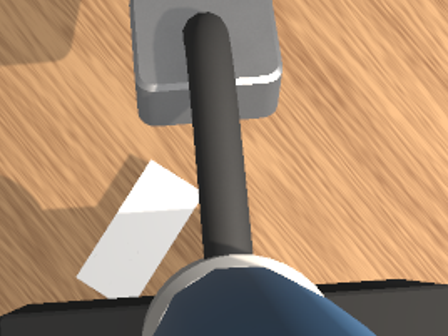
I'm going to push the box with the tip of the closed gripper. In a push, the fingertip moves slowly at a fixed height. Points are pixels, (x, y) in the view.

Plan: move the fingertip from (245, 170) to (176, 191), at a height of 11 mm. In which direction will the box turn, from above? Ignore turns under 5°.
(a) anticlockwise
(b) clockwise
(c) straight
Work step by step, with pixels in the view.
In the view, it goes mostly left.
The center of mass is at (140, 235).
The push's line passes above the center of mass.
Pushing left, above the center of mass, turns it counterclockwise.
Answer: a
